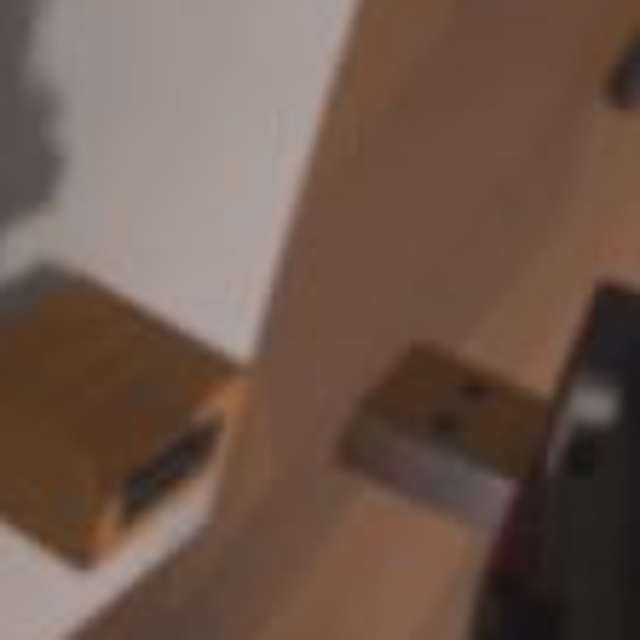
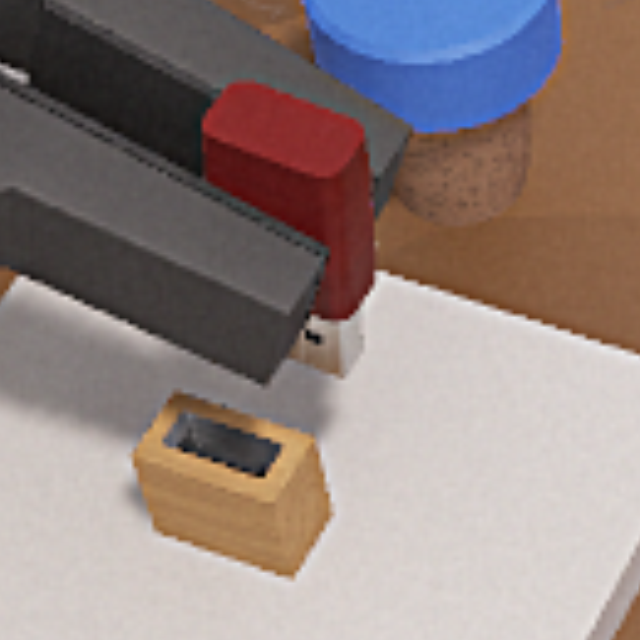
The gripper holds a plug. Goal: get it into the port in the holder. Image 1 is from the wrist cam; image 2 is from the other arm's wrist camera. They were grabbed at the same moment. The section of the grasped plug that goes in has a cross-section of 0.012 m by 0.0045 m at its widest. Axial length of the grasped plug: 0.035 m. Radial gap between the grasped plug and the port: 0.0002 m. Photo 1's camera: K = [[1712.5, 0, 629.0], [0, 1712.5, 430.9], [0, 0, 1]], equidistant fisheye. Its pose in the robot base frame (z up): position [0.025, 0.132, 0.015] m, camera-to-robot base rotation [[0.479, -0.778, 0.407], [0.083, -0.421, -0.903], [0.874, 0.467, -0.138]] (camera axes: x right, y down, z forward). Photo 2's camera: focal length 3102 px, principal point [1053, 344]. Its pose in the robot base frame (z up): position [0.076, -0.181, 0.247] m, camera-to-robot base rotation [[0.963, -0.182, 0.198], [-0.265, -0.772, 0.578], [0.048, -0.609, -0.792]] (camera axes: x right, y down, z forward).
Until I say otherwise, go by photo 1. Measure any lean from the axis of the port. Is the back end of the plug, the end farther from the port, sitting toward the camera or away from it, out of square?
Away from it
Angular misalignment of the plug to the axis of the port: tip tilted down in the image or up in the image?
down
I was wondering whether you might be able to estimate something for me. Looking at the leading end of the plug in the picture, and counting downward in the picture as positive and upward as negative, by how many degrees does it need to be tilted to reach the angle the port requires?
-4°
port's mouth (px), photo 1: [172, 470]
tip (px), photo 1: [375, 399]
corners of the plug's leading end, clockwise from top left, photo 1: [417, 336], [400, 389], [330, 466], [346, 409]
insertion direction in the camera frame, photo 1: [-0.87, -0.47, 0.14]
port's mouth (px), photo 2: [222, 444]
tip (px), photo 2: [303, 345]
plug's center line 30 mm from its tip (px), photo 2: [287, 162]
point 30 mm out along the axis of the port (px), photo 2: [173, 268]
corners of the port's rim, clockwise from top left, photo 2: [182, 409], [285, 444], [263, 479], [159, 444]
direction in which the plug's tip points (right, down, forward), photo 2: [-0.14, 0.60, 0.79]
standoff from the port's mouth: 10 mm
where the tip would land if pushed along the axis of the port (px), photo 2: [317, 402]
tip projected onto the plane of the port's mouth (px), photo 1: [251, 330]
